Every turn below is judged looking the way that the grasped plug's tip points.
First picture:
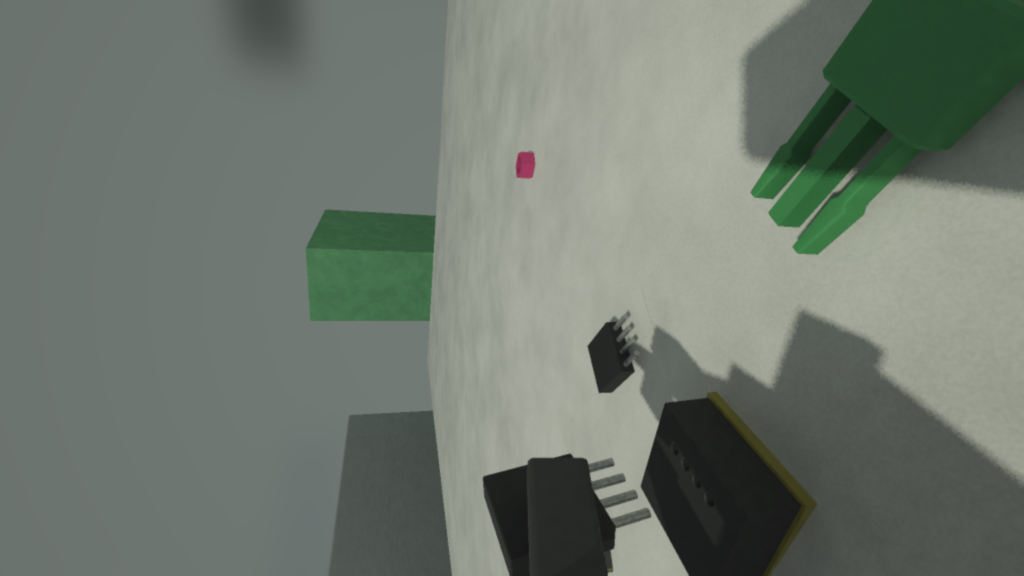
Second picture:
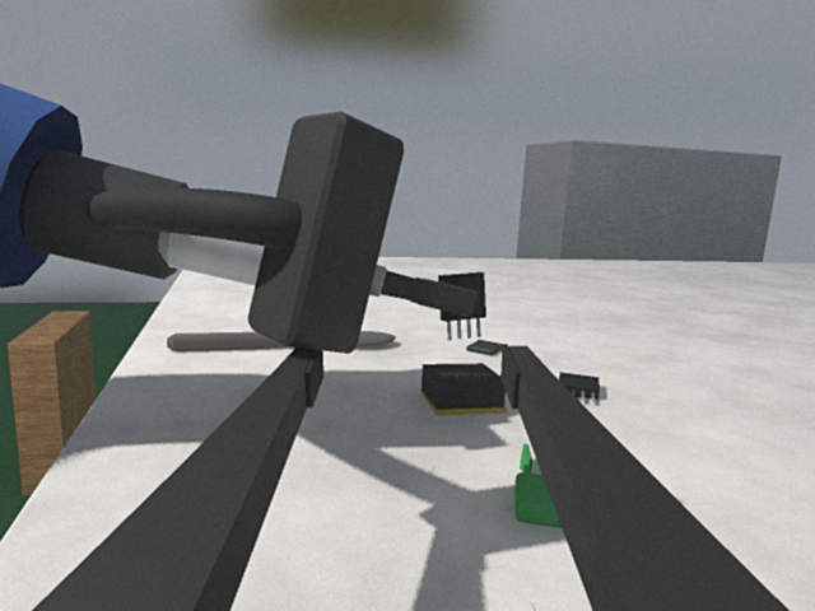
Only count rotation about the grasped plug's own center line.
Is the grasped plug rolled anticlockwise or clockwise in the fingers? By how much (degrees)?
7° anticlockwise
